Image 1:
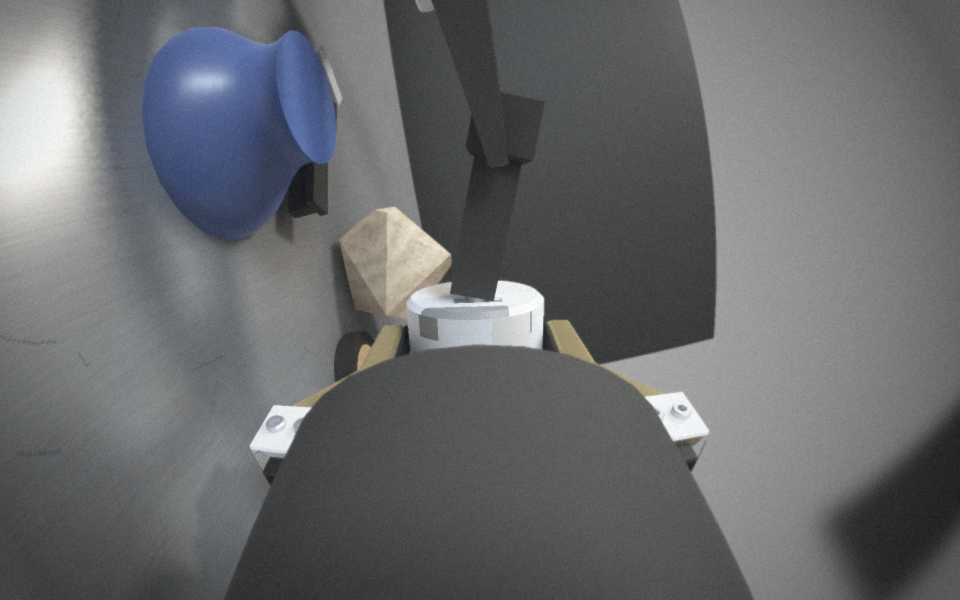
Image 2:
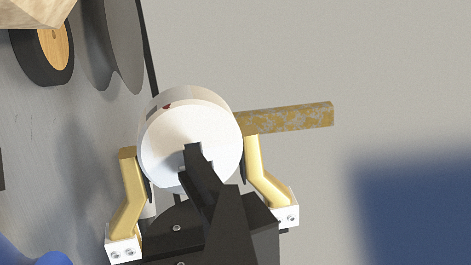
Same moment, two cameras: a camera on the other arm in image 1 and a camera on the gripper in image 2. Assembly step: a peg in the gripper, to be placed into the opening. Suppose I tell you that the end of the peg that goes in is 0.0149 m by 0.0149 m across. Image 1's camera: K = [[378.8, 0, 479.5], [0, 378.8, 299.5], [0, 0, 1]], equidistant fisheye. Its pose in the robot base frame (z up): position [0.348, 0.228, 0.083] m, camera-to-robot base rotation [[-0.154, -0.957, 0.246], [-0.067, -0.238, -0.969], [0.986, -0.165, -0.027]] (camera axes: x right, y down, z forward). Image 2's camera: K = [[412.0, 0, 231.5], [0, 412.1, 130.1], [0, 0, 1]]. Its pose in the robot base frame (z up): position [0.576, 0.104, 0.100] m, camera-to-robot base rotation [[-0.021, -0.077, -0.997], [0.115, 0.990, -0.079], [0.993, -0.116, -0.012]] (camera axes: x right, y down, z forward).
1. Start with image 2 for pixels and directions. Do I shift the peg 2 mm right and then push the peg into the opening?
Not yet. Swing the peg's rear end 11.8° left and 3.7° to the near side, pivoting on its leading end. Then make that move, and slide it straight in.
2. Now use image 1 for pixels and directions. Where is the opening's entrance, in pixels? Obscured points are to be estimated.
(477, 296)
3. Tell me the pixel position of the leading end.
(472, 290)
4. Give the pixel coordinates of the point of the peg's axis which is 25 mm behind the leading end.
(485, 220)
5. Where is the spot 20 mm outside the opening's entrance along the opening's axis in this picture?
(475, 239)
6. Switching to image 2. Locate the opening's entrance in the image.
(194, 158)
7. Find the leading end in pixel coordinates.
(191, 162)
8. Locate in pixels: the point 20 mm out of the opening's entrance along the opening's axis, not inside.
(199, 179)
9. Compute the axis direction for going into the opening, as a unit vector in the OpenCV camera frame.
[-0.18, -0.40, 0.90]
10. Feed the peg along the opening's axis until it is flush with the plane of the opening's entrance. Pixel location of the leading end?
(191, 159)
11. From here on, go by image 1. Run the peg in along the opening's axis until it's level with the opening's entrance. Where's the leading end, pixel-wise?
(472, 296)
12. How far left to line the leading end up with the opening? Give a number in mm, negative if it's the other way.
-2
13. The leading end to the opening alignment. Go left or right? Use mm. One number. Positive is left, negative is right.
-2
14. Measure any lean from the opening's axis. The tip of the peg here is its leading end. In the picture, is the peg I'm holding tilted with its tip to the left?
Yes
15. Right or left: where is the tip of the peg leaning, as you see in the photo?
left
